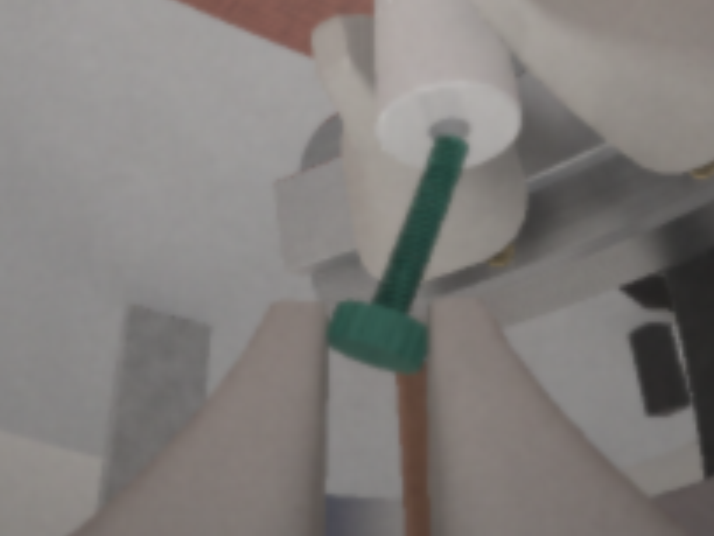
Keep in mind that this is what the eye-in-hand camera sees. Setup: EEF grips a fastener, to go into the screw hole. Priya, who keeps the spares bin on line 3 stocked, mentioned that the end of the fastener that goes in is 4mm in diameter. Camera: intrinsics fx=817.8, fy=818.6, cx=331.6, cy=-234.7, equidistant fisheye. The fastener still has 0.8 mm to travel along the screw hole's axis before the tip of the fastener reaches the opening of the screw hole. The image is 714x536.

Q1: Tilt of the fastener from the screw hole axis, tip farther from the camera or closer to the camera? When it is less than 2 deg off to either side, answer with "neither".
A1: Closer
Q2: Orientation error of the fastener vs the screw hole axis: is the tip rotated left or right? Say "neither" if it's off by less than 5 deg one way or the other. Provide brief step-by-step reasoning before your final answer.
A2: Tip at [452, 143]
20 mm back along its center line: [389, 311]
If it were straight, that would be at [467, 309]
The difference has a component of 79.3 px left
At about 10.95 px/mm, that's 79.3 / 10.95 = 7.2 mm
Its back end leans asin(7.2 / 20) = 21° that way, so its tip points right
Answer: Right
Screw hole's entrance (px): [449, 131]
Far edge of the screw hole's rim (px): [450, 143]
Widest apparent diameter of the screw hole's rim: 43 px
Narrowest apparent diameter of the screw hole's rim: 25 px
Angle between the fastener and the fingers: 22 deg
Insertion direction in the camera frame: [0.03, -0.44, 0.90]
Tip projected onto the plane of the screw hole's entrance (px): [451, 137]
